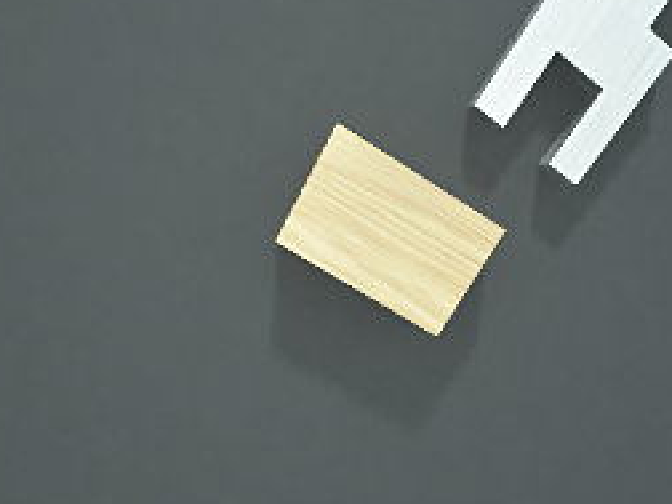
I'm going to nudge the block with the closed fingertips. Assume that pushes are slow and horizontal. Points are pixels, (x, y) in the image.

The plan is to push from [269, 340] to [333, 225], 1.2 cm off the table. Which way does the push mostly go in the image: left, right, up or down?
up

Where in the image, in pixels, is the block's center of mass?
[386, 233]

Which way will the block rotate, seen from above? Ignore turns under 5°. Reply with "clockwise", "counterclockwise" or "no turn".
clockwise
